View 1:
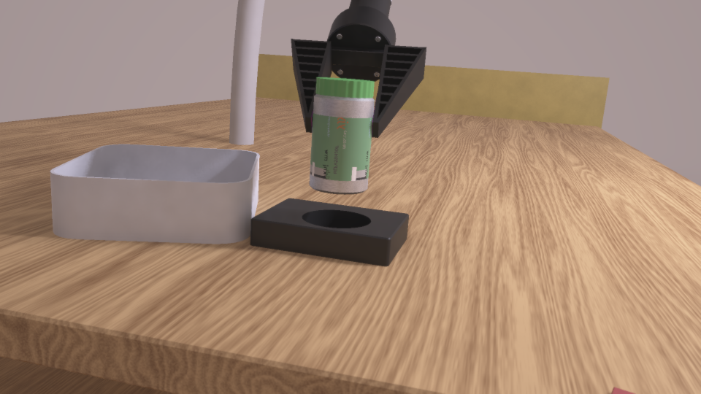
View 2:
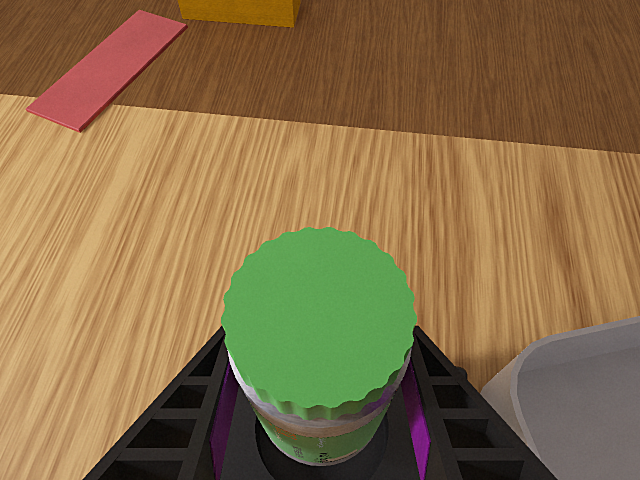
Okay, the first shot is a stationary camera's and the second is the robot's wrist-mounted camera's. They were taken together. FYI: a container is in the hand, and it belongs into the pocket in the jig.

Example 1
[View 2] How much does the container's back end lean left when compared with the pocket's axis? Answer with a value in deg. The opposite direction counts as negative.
0
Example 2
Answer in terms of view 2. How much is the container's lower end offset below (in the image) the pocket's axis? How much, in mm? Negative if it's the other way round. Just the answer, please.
-4
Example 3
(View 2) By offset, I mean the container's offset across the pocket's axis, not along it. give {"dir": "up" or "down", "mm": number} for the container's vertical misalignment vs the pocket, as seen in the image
{"dir": "up", "mm": 4}
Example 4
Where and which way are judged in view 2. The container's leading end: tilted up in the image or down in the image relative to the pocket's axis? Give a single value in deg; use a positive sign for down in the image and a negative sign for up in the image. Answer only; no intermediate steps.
0
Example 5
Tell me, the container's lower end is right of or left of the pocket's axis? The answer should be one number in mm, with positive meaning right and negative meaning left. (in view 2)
0
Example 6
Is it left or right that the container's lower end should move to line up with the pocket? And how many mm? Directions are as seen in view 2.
0 mm
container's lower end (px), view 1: x=338, y=188
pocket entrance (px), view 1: x=336, y=218
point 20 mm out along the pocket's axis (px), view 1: x=338, y=194
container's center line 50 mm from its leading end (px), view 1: x=342, y=125
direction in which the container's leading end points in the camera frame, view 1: [-0.07, 0.97, 0.23]
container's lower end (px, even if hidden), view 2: x=320, y=399
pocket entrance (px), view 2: x=321, y=424
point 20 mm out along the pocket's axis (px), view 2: x=321, y=414
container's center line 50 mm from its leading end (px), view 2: x=320, y=357
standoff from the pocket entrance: 26 mm
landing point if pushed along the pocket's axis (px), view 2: x=321, y=414
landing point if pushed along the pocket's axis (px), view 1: x=336, y=219
